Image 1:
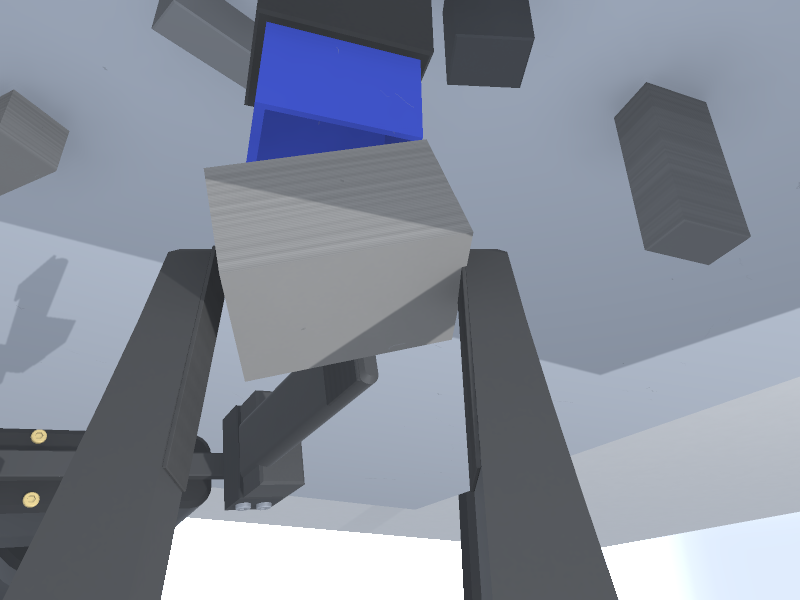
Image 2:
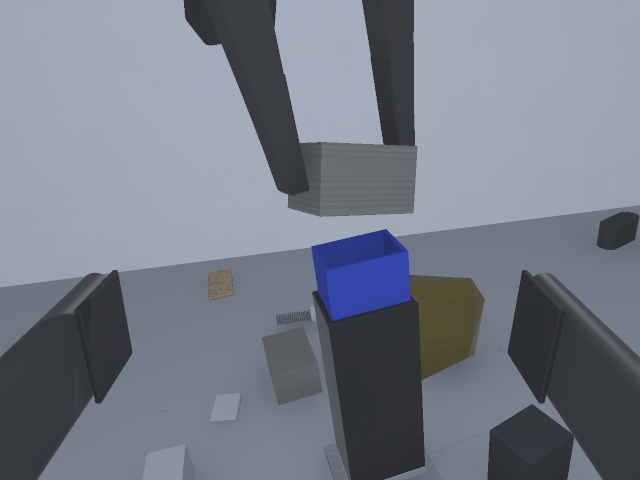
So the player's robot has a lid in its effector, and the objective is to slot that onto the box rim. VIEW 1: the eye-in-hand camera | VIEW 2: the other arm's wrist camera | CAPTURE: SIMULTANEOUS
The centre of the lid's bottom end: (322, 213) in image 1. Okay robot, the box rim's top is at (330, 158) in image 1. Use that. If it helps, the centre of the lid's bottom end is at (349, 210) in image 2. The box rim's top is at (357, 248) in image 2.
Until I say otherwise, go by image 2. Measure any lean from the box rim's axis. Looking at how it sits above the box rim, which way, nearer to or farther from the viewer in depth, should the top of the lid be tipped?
Toward the viewer
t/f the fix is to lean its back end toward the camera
true
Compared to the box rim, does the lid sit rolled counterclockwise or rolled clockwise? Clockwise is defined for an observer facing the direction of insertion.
counterclockwise
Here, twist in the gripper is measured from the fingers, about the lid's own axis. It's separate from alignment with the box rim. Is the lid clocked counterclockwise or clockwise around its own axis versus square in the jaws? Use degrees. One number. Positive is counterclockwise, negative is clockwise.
-3
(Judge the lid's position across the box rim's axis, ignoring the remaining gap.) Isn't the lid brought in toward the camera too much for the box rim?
No
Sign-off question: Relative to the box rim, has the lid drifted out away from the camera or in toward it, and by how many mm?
Out away from the camera, 1.6 mm
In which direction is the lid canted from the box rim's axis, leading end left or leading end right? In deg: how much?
8° left
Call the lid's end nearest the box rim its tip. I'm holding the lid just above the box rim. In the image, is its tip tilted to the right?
No
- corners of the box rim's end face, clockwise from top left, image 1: (255, 101), (423, 137), (391, 204), (243, 177)
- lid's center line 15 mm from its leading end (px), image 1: (341, 276)
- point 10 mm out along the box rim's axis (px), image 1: (327, 201)
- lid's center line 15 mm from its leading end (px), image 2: (350, 167)
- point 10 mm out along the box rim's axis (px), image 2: (355, 223)
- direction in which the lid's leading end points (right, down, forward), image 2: [-0.02, 0.98, 0.17]
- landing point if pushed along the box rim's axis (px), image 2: (353, 247)
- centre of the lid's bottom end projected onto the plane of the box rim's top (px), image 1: (326, 150)
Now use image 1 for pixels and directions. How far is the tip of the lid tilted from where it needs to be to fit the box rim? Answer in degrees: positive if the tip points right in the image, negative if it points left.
-14°
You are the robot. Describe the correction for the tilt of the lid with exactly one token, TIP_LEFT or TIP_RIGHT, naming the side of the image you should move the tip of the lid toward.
TIP_RIGHT
